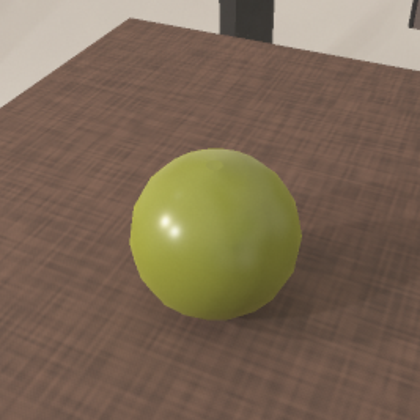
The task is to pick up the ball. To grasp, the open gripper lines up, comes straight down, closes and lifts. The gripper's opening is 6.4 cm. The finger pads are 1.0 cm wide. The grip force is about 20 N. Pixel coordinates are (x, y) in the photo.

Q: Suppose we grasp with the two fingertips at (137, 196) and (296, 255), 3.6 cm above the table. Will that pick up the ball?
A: Yes
